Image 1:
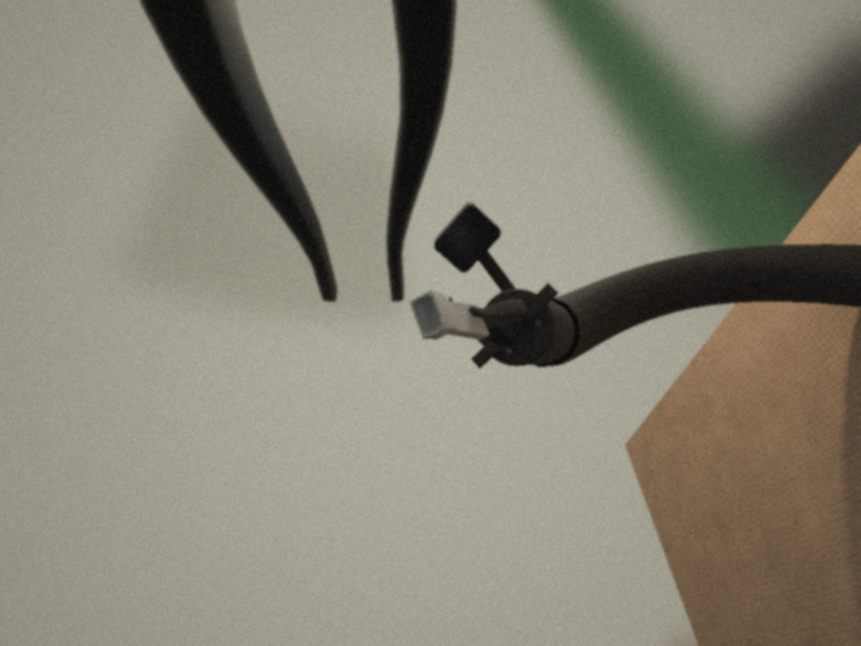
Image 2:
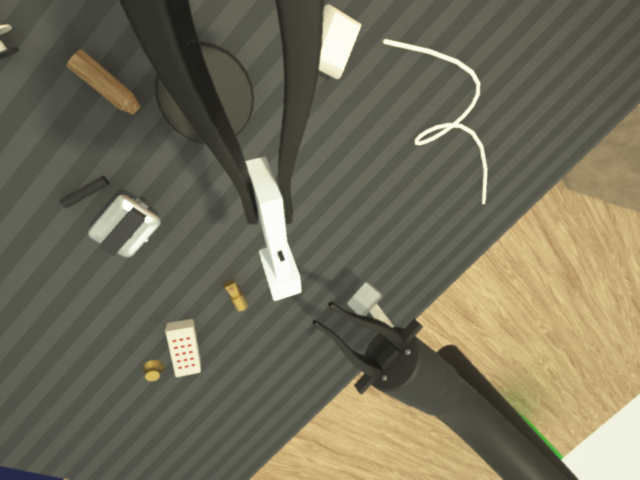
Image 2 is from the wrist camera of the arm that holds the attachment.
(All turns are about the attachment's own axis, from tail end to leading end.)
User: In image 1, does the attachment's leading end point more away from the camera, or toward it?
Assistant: toward

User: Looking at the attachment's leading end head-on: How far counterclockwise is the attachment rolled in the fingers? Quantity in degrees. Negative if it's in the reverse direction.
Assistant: -20

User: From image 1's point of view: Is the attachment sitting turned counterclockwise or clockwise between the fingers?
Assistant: clockwise
